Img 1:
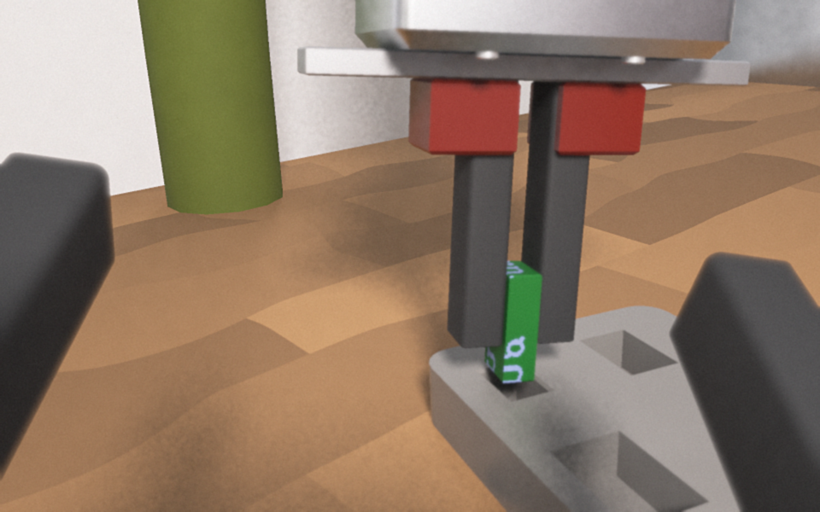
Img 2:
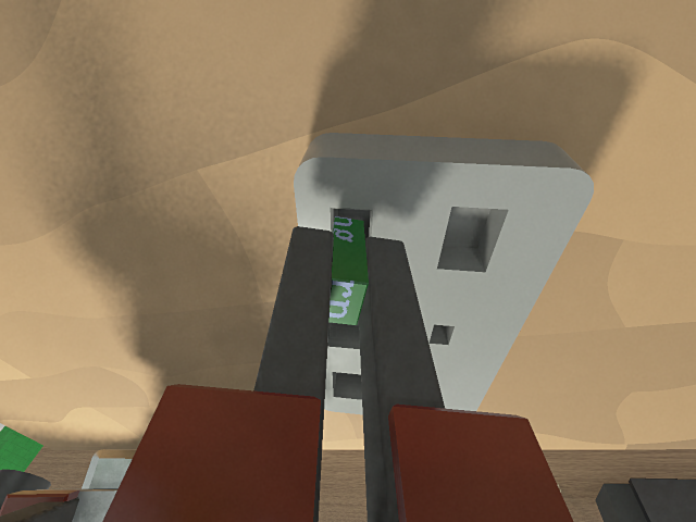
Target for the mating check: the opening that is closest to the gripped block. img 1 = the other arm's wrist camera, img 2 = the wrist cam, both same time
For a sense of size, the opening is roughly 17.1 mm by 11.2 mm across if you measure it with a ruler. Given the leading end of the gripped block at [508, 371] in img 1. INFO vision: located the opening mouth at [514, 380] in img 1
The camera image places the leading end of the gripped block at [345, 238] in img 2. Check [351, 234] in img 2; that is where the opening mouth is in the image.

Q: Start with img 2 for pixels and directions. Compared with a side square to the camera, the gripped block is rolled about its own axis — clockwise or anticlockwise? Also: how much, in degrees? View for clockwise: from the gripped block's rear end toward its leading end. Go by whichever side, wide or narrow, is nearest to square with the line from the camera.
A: clockwise, 9 degrees
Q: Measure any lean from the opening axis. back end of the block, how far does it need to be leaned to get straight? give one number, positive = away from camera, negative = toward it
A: +4°
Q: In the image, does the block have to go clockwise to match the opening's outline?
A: No.
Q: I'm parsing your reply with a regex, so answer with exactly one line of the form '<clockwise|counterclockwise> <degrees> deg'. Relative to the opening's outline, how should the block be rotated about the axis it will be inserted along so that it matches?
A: counterclockwise 9 deg
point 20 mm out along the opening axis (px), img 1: [514, 311]
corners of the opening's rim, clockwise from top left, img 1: [480, 371], [516, 362], [550, 389], [512, 399]
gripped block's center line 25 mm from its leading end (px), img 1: [514, 280]
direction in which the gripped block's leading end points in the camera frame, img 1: [-0.03, 0.97, 0.25]
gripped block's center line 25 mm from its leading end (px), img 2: [345, 294]
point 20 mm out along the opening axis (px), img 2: [344, 278]
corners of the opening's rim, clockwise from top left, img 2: [332, 209], [370, 211], [367, 256], [334, 253]
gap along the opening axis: 3 mm
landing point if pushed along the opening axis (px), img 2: [346, 232]
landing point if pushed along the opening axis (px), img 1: [508, 380]
